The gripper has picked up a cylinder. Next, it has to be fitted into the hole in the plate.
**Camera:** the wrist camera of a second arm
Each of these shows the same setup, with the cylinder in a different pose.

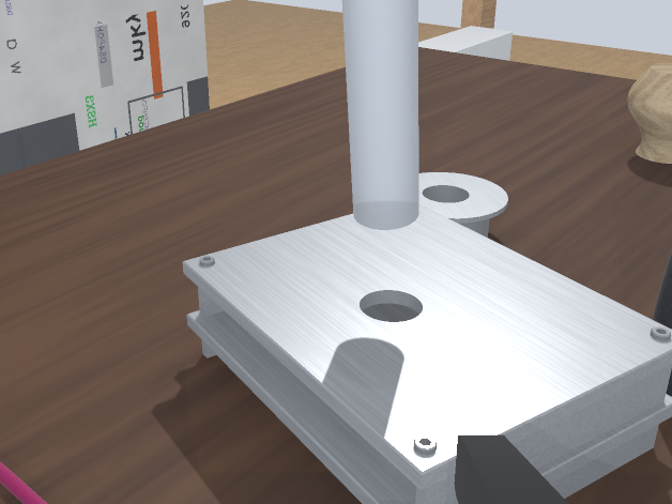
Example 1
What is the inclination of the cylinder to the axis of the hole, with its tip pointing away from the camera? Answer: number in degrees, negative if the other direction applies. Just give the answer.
7

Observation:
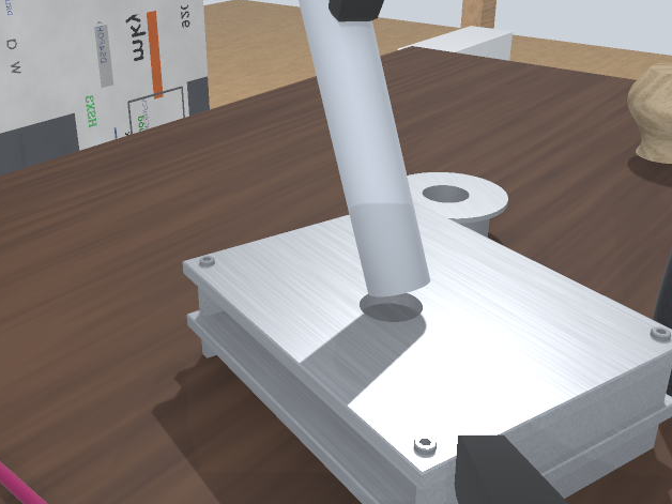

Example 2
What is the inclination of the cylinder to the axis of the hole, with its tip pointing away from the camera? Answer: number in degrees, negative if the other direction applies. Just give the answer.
-15

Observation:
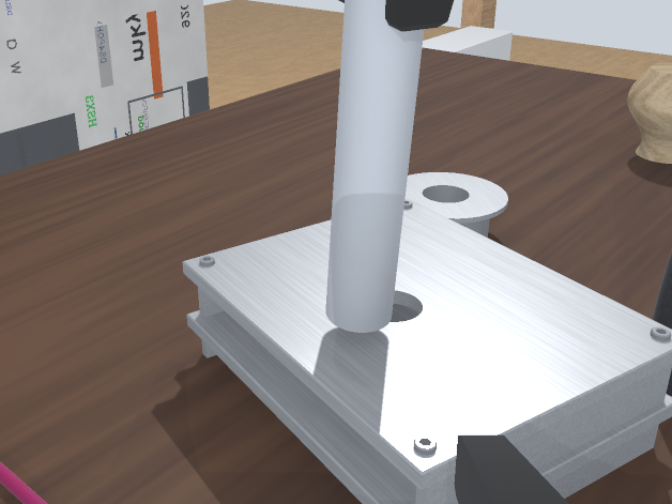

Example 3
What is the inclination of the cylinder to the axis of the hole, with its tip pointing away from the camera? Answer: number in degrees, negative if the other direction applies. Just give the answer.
5

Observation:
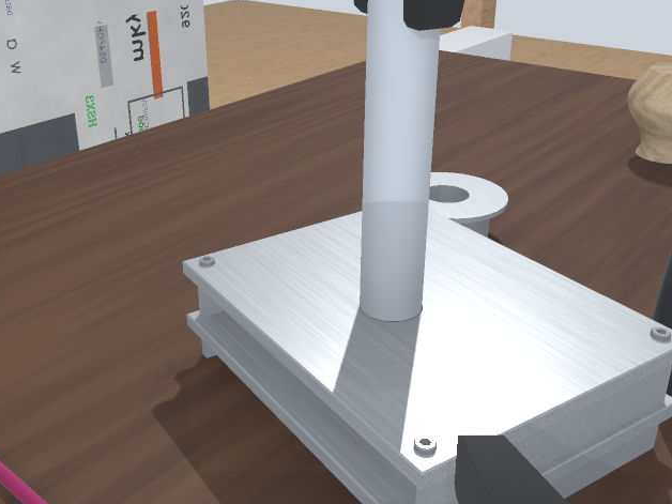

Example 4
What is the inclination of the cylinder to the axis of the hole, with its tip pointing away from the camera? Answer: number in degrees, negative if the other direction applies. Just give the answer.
0

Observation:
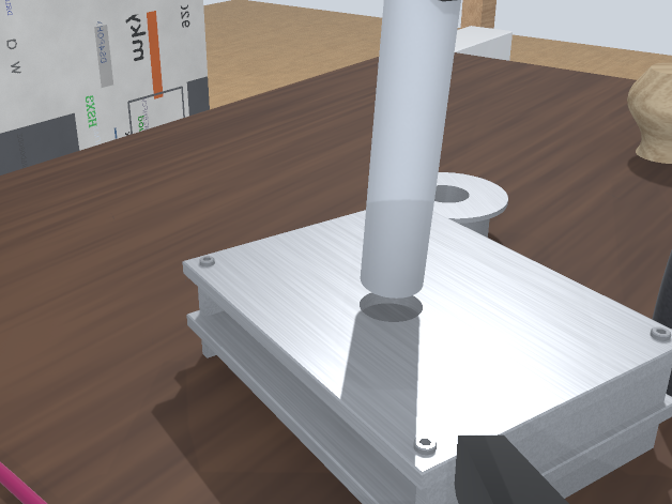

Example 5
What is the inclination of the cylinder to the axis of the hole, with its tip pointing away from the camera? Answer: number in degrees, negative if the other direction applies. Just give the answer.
5

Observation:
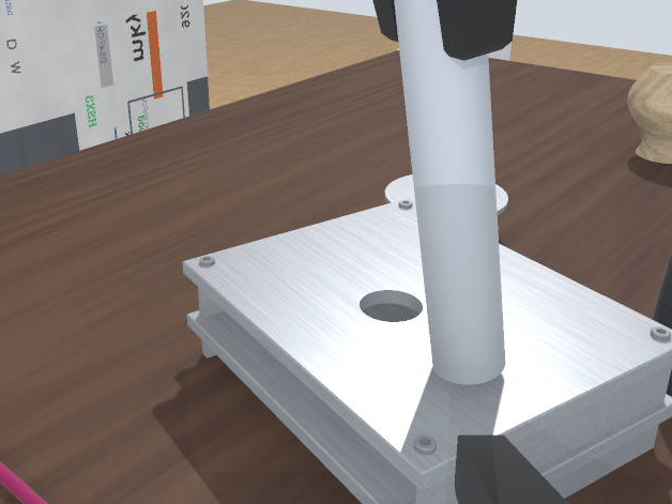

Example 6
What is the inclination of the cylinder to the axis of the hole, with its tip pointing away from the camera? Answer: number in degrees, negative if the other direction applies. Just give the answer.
3

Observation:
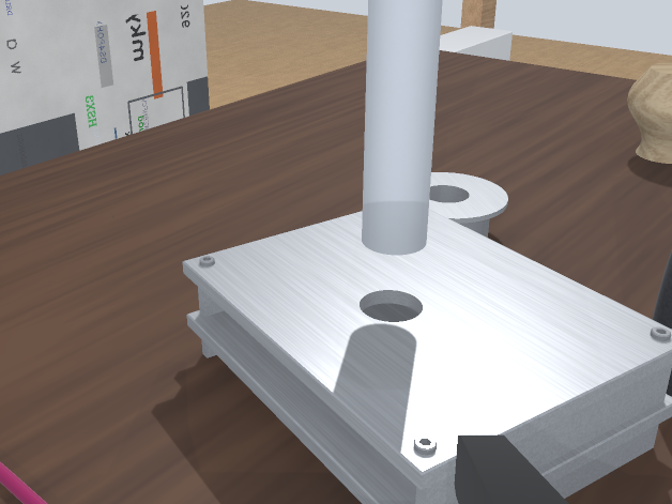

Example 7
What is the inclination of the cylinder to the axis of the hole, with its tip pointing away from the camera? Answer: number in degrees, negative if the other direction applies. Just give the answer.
0
